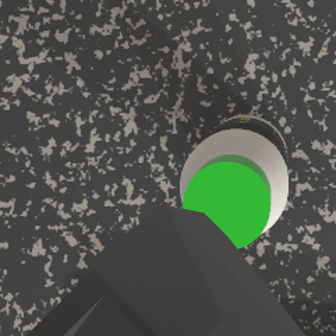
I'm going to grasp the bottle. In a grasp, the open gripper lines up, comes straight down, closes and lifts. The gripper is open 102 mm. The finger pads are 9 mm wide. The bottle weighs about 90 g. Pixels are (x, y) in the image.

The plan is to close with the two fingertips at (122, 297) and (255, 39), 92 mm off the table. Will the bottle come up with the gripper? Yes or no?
No
